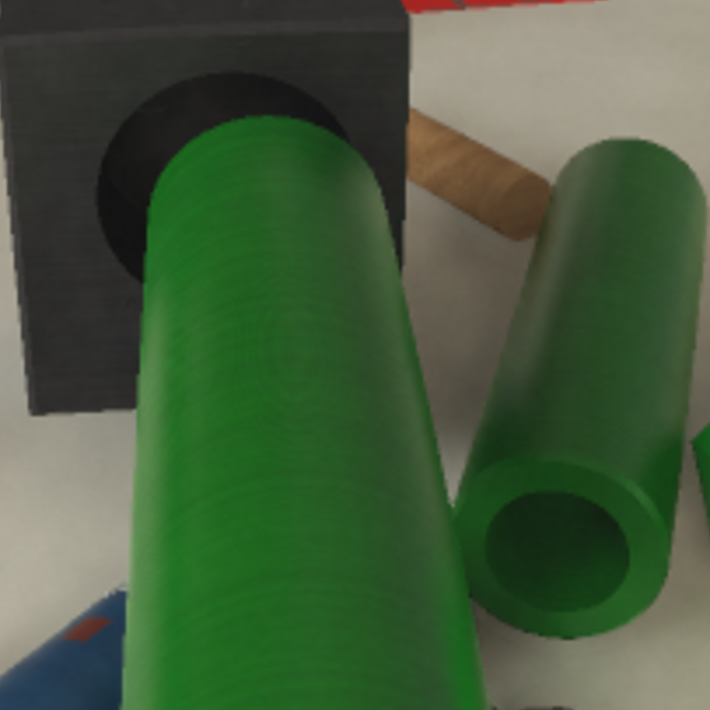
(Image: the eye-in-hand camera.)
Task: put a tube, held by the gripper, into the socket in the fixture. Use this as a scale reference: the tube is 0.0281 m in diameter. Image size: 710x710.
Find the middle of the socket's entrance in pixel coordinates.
(229, 195)
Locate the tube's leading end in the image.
(267, 225)
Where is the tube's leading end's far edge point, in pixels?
(286, 326)
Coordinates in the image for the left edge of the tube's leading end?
(150, 245)
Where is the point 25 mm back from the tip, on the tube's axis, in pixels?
(275, 327)
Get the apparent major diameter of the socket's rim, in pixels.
265
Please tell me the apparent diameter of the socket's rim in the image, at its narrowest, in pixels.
237
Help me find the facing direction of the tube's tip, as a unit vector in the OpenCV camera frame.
[-0.01, -0.68, 0.74]
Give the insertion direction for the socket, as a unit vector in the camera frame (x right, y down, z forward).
[-0.06, -0.66, 0.75]
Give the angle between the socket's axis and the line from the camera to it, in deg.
24
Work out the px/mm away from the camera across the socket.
7.4
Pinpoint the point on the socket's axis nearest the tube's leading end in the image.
(234, 223)
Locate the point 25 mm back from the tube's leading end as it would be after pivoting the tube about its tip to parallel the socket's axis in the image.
(288, 323)
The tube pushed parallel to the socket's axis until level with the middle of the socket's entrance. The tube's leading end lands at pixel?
(260, 197)
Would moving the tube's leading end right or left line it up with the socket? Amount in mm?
3.7 mm left
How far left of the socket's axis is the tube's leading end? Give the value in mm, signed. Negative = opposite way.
-3.7
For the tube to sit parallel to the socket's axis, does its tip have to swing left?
Yes
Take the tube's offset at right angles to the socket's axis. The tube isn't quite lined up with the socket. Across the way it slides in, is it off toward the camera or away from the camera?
away
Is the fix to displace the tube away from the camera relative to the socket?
No
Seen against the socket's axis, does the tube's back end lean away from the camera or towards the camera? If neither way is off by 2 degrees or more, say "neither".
neither
